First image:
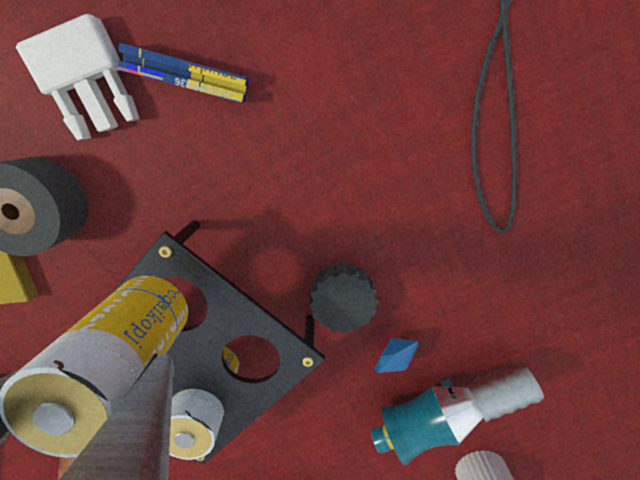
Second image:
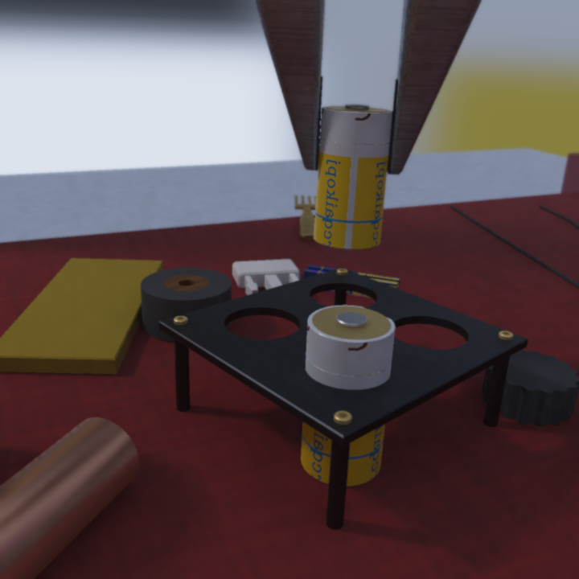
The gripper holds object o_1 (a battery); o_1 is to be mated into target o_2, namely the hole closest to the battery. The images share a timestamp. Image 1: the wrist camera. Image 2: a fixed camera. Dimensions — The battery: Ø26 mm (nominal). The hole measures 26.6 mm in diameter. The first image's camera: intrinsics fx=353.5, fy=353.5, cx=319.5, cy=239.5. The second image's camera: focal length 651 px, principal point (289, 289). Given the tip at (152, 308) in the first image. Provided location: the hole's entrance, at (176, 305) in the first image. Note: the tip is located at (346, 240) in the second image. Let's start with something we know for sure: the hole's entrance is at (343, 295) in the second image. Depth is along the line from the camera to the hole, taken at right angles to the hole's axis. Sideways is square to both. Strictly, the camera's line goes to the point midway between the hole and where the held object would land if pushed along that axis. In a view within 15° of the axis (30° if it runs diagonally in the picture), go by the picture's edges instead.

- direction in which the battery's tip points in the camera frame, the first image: [-0.01, -0.31, 0.95]
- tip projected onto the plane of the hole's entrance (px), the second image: (343, 286)
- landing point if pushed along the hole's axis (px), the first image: (172, 284)
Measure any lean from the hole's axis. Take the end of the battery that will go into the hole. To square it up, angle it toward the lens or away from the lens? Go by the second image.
Away from the lens
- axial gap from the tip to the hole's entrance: 19.2 mm
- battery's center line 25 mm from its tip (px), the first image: (115, 349)
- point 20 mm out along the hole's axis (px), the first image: (155, 332)
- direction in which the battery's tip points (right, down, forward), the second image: [-0.05, 0.94, 0.34]
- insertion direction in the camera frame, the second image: [-0.03, 0.93, 0.37]
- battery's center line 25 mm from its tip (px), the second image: (351, 176)
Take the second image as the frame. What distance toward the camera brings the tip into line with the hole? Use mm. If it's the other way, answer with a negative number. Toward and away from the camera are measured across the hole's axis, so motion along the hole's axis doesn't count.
10.1
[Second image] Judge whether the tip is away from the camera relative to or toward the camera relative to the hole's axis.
away
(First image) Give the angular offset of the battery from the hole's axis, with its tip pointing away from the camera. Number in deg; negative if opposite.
1.7
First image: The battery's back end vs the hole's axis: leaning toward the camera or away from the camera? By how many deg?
toward, 1.7 degrees
